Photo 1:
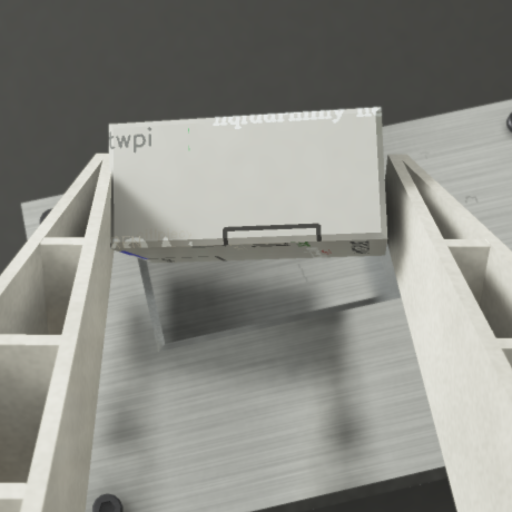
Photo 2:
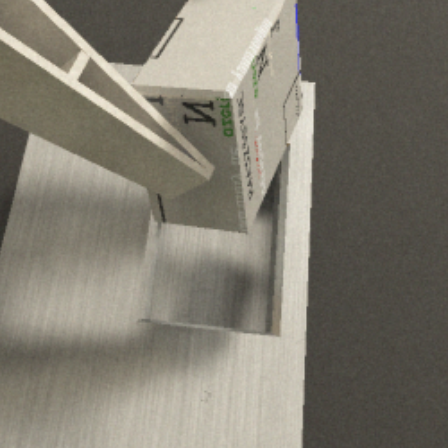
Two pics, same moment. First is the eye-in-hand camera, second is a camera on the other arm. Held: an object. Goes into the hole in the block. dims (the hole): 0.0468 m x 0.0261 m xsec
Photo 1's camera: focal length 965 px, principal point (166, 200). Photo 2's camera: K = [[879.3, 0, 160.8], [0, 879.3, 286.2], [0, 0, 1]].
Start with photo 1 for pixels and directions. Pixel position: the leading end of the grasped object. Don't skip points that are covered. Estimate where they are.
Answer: (265, 206)

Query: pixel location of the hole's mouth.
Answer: (271, 248)

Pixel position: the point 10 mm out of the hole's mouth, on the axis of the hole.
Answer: (275, 229)

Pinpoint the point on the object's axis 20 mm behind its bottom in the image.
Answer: (251, 189)

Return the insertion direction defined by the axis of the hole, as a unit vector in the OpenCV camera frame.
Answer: [0.02, 0.38, 0.92]

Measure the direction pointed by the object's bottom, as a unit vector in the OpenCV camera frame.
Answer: [0.21, 0.14, 0.97]

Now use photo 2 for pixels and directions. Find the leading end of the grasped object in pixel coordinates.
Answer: (232, 166)

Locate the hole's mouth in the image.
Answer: (217, 226)

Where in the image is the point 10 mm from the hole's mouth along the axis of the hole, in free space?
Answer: (221, 199)

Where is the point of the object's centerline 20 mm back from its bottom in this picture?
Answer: (221, 78)

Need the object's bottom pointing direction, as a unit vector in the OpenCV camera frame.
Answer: [0.16, 0.70, 0.69]

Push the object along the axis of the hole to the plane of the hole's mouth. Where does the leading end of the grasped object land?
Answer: (225, 219)

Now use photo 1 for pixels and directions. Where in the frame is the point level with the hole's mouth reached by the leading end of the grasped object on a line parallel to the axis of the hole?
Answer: (258, 243)

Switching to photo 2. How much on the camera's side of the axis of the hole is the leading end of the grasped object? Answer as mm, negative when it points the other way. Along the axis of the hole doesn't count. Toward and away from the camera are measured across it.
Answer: -2.1

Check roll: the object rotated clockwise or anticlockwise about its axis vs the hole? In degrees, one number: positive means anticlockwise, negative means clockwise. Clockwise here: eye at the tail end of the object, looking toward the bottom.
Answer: -13

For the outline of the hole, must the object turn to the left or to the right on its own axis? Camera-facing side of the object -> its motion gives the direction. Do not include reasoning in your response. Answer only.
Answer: Right

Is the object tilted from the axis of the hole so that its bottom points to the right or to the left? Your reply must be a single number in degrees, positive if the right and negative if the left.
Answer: 12

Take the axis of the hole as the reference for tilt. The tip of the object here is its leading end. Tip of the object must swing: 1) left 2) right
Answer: 1

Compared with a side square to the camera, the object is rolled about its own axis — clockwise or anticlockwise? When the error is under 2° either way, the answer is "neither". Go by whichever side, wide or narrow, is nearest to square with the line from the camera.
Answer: Clockwise

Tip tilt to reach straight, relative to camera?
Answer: 13° away from the camera.
